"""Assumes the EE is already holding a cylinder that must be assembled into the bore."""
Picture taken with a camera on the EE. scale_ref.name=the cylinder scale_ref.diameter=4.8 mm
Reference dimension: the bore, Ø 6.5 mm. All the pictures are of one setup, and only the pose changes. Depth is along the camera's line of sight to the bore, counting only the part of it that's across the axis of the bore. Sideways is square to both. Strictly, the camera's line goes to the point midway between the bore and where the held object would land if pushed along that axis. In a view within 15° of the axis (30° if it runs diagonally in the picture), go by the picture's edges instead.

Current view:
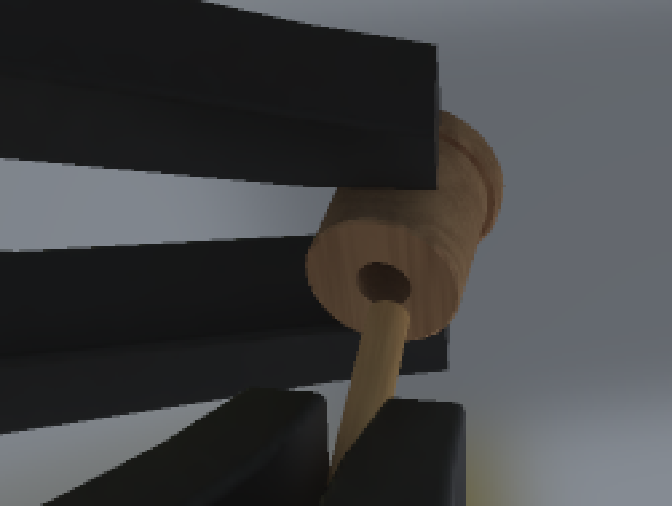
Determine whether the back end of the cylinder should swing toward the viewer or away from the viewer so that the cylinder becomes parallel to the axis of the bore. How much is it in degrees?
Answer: 5° away

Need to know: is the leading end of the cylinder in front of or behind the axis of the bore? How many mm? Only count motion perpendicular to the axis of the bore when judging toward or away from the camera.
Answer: 2 mm behind

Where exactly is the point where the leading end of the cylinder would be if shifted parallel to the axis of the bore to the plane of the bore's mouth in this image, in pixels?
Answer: [394, 299]

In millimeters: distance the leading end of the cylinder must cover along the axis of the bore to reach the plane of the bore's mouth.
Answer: 3 mm

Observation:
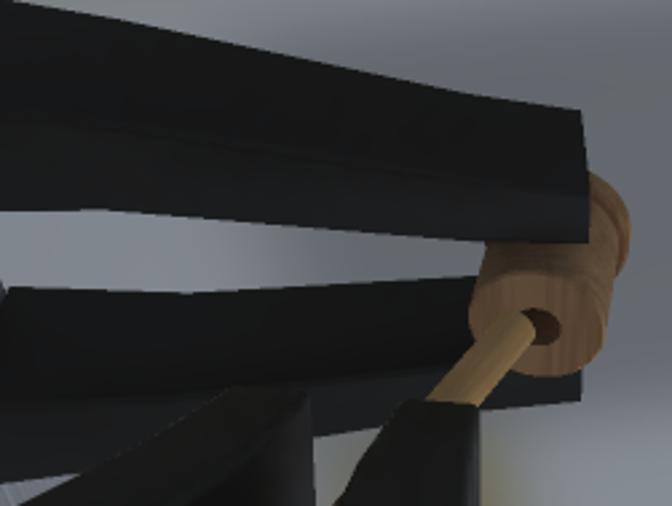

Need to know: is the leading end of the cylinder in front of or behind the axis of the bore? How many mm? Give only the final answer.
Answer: 12 mm in front

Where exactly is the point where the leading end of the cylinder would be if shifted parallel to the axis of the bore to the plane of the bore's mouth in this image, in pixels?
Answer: [535, 253]

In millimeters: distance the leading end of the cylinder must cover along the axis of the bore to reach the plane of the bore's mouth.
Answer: 14 mm
